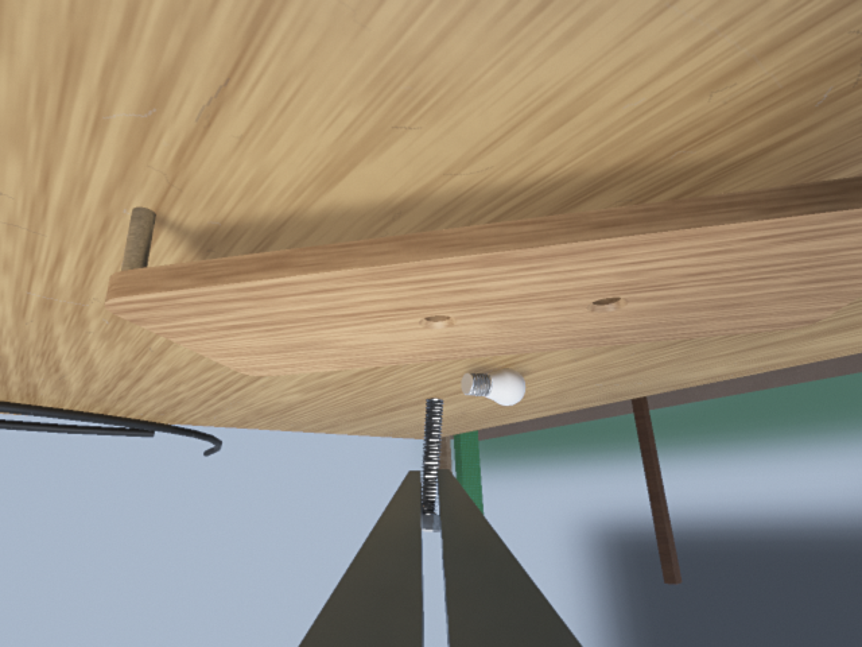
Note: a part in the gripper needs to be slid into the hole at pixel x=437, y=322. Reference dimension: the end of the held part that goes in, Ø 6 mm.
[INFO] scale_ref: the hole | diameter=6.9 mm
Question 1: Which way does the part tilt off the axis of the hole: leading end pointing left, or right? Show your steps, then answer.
Leading end at (434, 399)
30 mm back along its center line: (428, 497)
If it were straight, that would be at (439, 497)
The difference has a component of 10.9 px left
At about 3.31 px/mm, that's 10.9 / 3.31 = 3.3 mm
Its tail end leans asin(3.3 / 30) = 6° that way, so its leading end points right
=> right

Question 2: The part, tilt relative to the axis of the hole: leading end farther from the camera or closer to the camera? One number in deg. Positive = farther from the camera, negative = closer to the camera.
0

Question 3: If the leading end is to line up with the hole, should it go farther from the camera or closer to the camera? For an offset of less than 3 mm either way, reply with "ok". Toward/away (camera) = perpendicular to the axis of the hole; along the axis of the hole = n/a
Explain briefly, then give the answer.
Leading end at (434, 399), hole at (437, 322)
Gap along the axis ≈ 11.6 mm
Pushed straight in, it lands at (433, 365)
Its miss has a component of 41.7 px farther from the camera
Scale that way ≈ 1.03 px/mm
Offset = 41.7 / 1.03 = 40.5 mm
=> closer

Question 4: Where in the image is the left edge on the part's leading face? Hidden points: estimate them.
(425, 399)

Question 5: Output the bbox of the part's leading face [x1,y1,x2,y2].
[426, 397, 443, 401]

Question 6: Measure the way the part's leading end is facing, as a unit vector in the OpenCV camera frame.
[0.07, -0.94, 0.34]

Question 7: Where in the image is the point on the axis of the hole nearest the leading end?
(439, 366)
